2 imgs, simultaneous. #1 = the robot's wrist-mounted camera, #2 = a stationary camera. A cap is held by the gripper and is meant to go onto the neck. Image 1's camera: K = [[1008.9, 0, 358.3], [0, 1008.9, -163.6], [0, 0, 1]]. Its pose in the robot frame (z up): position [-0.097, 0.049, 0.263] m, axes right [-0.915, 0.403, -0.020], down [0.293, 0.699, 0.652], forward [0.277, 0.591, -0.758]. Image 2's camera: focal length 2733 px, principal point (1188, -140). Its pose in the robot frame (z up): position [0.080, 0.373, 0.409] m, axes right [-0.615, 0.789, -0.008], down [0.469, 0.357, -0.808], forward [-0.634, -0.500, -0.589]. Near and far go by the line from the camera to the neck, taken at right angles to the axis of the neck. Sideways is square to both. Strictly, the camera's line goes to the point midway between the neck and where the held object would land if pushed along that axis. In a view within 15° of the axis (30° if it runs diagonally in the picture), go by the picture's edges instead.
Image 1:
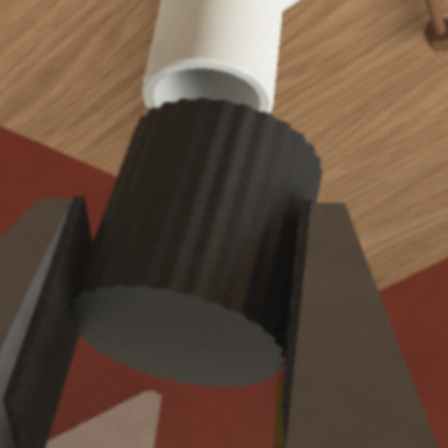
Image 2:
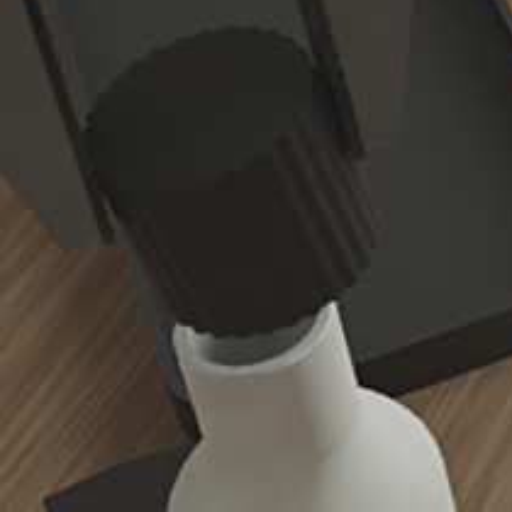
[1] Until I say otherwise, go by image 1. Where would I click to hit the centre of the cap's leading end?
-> (227, 155)
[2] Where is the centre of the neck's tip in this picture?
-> (207, 100)
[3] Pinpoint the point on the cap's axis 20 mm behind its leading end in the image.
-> (184, 306)
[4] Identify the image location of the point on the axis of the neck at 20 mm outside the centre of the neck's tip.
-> (185, 238)
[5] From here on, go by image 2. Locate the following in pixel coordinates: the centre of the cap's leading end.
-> (272, 253)
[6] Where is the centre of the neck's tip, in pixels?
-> (253, 319)
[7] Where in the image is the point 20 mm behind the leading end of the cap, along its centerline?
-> (210, 131)
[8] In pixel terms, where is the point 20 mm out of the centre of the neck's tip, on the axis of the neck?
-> (215, 191)
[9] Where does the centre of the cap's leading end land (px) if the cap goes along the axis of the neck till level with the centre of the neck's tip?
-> (287, 306)
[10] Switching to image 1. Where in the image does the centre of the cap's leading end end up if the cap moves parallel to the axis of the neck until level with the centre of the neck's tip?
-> (235, 99)
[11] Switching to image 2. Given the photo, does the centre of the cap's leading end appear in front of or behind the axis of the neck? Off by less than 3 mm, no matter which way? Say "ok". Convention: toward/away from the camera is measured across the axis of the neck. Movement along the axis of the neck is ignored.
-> ok
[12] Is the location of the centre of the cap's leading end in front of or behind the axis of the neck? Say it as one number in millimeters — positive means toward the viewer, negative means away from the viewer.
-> -0.4
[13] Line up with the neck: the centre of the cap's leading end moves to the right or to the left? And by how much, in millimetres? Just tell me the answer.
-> left, 3.9 mm
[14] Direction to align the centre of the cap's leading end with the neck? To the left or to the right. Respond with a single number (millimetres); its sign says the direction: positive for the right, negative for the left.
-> -3.9
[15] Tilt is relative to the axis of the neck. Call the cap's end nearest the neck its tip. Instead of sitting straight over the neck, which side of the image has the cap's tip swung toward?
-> Right
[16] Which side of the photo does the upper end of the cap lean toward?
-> The left.
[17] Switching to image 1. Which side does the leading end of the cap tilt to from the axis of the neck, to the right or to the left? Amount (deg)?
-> right, 8 degrees
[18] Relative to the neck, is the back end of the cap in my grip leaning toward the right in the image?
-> No
